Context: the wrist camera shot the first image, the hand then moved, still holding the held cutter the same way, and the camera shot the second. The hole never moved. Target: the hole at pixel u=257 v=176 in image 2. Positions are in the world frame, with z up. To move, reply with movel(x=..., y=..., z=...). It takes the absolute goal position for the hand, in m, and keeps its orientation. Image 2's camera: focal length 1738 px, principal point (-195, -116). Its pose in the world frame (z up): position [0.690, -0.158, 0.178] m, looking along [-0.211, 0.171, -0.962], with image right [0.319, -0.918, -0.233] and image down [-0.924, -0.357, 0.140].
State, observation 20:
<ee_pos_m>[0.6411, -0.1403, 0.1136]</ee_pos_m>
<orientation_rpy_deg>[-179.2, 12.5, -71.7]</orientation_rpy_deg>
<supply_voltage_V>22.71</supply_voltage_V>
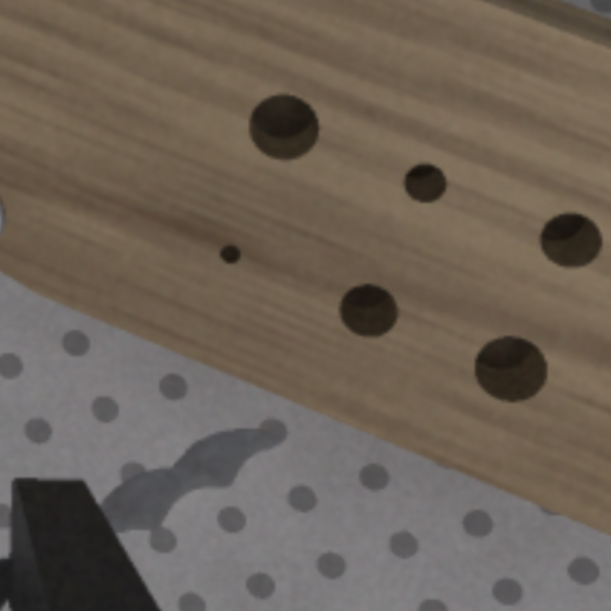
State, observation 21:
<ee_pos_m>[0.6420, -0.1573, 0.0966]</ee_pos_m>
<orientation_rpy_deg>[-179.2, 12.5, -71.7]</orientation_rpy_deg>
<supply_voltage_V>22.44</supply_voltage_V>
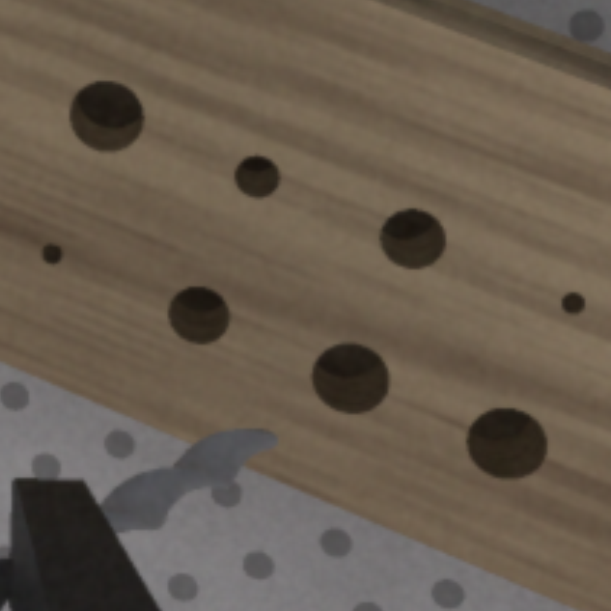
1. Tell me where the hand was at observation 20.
[0.6411, -0.1403, 0.1136]

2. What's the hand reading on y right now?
-0.1573 m

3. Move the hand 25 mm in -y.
movel(x=0.6420, y=-0.1823, z=0.0966)

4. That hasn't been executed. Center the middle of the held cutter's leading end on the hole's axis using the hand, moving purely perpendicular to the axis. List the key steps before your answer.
Now at [0.6420, -0.1573, 0.0966]
Move by [-0.0001, -0.0010, 0.0000]
x: 0.6420 - 0.0001 = 0.6419
y: -0.1573 - 0.0010 = -0.1583
z: 0.0966 + 0.0000 = 0.0966
=> movel(x=0.6419, y=-0.1583, z=0.0966)
